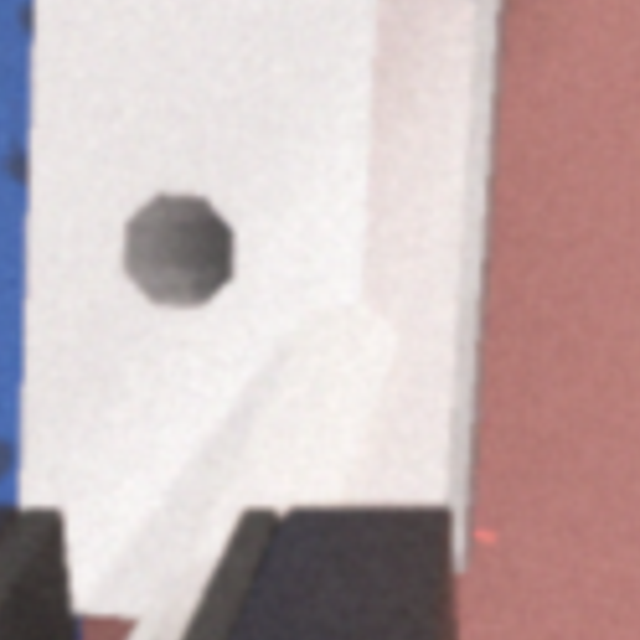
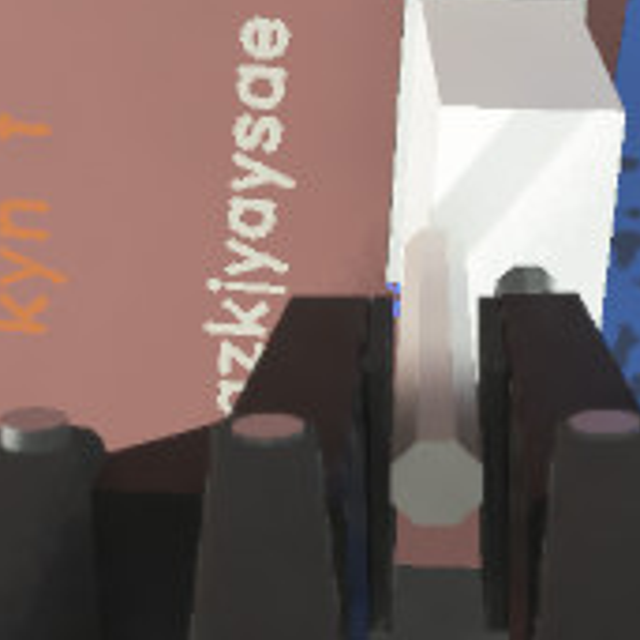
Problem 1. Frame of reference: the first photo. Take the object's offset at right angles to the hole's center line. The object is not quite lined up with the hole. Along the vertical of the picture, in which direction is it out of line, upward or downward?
Downward

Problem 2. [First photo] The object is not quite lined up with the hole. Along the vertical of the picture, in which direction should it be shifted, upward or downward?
Upward

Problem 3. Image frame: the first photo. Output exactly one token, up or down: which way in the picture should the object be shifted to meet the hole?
up

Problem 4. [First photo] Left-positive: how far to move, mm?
12 mm

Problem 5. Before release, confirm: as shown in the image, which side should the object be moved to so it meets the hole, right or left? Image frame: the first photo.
Left

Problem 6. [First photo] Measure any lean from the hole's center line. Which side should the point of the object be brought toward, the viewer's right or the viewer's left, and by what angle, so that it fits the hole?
The viewer's right, 4°

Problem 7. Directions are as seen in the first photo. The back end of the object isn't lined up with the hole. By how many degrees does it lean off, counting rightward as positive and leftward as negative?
+4°

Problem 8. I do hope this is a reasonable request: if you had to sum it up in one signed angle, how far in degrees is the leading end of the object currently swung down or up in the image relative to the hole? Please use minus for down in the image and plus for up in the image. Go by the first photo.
+14°

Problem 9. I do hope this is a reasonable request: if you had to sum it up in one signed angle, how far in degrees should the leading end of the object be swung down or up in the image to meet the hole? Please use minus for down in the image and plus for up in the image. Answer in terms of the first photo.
-14°
